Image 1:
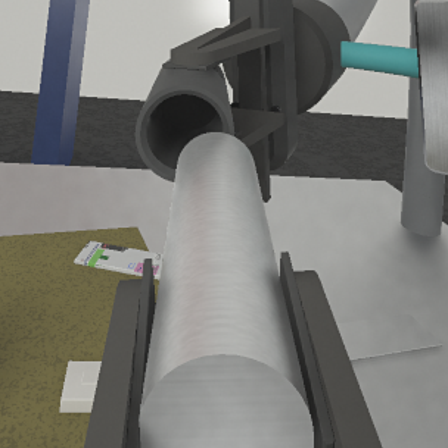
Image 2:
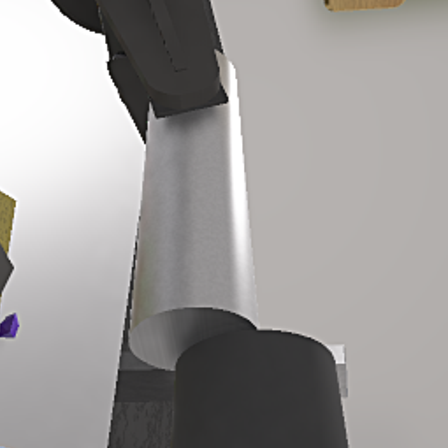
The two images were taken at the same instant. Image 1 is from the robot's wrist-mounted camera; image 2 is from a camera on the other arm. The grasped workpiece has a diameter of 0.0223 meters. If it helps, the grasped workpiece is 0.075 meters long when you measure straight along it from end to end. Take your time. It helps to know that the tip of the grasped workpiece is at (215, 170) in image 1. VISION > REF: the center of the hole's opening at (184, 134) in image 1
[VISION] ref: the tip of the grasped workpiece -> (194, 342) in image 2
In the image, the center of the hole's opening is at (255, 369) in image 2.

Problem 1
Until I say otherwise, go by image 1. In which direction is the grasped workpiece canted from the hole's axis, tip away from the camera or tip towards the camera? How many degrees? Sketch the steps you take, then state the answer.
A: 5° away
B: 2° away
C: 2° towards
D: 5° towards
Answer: If it were straight, the grasped workpiece would be seen about 23° from end-on
It's seen about 25° from end-on
Its tail end leans 25 - 23 = 2° away from the camera, so its tip points towards the camera
=> C

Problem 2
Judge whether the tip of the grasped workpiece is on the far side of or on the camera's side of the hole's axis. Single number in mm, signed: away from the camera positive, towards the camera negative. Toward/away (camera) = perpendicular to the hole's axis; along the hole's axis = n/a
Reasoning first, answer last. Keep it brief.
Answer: Image 1: tip at (215, 170), hole at (184, 134)
Image 2: tip at (194, 342), hole at (255, 369)
Let g be the gap along the axis, d the offset away from image 1's camera, and s the offset to the right in image 1
s ≈ 9.2 mm
In image 1 it looks 8.5 mm out along the axis: 0.33 g + 0.94 d - 0.09 s = 8.5
In image 2 it looks 4.7 mm out along the axis: 0.91 g - 0.02 d + 0.42 s = 4.7
Solving: g = 1.1 mm, d = 9.5 mm
=> 9.5

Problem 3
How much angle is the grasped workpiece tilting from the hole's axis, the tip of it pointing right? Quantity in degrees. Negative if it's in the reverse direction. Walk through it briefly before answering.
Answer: Tip at (215, 170)
50 mm back along its center line: (220, 297)
If it were straight, that would be at (221, 287)
The difference has a component of 1.0 px left
At about 5.62 px/mm, that's 1.0 / 5.62 = 0.2 mm
Its tail end leans asin(0.2 / 50) = 0° that way
=> 0

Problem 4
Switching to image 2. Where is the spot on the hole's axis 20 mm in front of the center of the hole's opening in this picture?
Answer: (250, 274)

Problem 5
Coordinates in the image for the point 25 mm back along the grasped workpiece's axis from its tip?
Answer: (194, 226)

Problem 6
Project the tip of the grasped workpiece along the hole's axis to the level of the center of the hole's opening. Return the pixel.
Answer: (194, 348)

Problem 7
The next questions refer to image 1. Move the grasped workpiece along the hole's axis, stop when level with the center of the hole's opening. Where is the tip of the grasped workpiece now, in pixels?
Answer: (215, 168)
